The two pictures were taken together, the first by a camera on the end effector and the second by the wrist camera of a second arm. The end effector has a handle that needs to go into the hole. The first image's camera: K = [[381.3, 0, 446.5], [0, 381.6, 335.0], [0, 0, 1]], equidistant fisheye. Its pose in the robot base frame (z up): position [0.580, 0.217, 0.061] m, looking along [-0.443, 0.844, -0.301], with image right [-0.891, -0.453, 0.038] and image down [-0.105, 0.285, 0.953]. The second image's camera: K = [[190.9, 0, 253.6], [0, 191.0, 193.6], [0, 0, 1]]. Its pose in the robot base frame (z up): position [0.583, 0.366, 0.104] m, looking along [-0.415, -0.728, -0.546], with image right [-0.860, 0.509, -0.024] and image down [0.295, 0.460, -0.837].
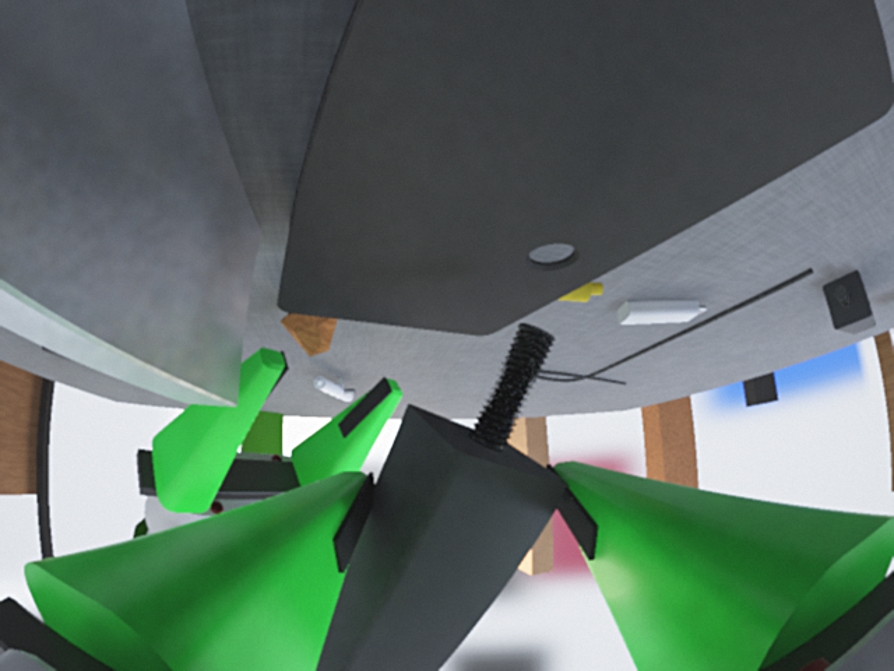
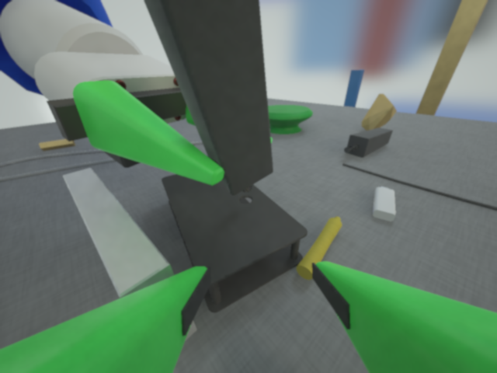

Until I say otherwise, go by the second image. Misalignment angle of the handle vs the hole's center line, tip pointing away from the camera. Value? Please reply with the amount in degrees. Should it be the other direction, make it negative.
30

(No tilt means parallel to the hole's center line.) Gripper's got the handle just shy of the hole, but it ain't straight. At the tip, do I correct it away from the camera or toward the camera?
Toward

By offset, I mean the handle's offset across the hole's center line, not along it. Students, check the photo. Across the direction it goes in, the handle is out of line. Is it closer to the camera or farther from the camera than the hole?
Closer

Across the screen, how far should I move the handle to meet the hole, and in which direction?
1 mm to the left

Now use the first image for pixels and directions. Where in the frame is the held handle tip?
(537, 331)

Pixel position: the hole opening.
(552, 258)

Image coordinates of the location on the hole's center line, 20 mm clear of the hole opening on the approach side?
(567, 357)

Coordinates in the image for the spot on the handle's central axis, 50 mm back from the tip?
(428, 554)

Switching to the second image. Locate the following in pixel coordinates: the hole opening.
(245, 199)

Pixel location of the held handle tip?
(246, 187)

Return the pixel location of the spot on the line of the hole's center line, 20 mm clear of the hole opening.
(243, 174)

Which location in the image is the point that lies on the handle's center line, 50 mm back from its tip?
(232, 131)

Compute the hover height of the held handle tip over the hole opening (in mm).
13 mm

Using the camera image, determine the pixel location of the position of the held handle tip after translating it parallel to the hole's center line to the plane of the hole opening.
(247, 203)

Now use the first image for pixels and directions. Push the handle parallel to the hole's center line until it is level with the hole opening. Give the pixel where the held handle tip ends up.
(529, 268)

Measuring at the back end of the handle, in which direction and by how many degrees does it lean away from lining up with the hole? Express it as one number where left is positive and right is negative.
+30°

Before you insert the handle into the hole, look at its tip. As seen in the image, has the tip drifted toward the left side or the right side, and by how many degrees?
The right side, 30 degrees

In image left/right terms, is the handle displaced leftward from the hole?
Yes
